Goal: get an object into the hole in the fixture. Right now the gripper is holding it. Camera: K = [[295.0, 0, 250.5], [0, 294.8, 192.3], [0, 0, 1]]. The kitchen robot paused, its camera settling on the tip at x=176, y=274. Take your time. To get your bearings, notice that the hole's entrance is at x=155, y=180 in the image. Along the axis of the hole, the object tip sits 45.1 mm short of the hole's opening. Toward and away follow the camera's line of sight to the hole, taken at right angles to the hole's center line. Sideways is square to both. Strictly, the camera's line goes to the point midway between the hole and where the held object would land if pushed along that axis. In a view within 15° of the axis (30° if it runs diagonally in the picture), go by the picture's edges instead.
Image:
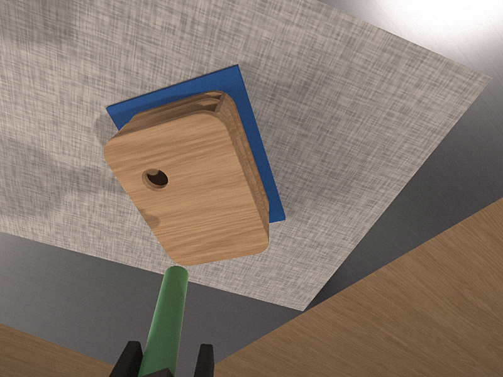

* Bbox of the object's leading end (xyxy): [167, 266, 186, 282]
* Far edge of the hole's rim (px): x=152, y=188
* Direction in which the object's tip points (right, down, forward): [-0.11, -0.36, 0.93]
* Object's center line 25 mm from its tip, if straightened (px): x=161, y=323
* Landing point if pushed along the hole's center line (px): x=195, y=214
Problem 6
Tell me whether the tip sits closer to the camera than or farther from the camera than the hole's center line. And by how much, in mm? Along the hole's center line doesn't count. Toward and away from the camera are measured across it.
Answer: 12.6 mm farther
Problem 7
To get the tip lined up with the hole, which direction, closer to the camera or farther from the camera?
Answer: Closer
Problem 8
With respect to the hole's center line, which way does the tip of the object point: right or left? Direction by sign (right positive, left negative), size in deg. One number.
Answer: -2
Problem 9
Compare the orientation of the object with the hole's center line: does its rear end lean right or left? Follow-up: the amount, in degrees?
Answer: 2 degrees right
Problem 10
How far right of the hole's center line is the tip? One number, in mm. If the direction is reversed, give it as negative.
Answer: 28.7
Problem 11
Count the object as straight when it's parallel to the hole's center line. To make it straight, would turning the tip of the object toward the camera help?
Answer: Yes
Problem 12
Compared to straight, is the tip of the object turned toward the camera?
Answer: No
